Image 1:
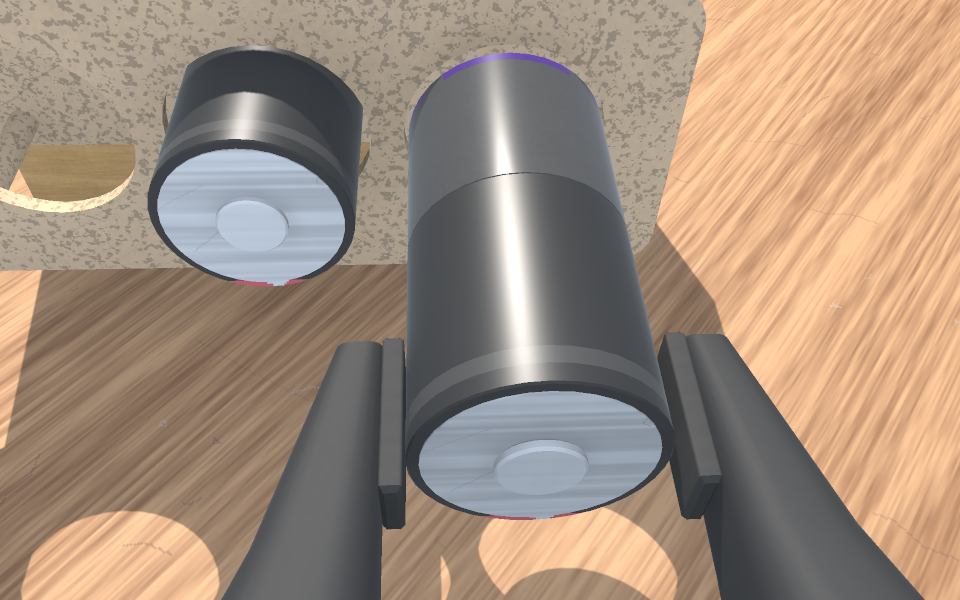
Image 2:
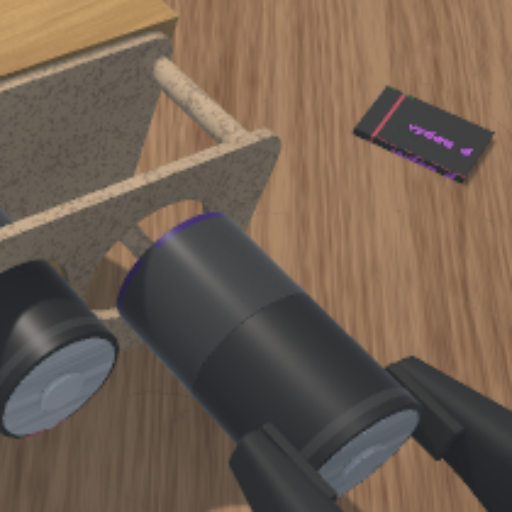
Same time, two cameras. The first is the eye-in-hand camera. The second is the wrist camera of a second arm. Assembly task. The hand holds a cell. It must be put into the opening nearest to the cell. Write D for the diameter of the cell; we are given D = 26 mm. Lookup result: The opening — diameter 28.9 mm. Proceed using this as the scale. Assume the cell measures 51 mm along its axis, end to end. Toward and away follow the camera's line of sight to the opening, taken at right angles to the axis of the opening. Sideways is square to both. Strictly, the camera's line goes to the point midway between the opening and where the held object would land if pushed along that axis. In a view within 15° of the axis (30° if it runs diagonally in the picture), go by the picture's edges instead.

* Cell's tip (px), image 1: [504, 135]
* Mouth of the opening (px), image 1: [504, 132]
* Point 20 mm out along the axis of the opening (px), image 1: [514, 230]
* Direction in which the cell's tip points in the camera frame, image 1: [-0.05, -0.76, 0.65]
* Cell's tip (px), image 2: [173, 267]
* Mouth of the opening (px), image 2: [148, 261]
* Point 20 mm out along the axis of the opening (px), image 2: [214, 331]
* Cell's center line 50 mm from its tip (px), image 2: [359, 461]
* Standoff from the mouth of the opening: 6 mm
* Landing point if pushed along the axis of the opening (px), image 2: [152, 245]
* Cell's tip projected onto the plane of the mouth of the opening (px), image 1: [501, 106]

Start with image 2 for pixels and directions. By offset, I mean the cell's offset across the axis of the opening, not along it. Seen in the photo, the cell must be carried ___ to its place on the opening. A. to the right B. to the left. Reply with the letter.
B

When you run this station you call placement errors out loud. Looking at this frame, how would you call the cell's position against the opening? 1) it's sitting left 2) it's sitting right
2

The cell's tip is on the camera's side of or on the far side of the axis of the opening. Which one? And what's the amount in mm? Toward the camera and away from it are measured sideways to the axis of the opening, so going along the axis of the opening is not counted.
Camera's side, 4 mm

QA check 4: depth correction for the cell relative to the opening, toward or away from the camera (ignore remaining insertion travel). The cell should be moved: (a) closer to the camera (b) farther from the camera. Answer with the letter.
b
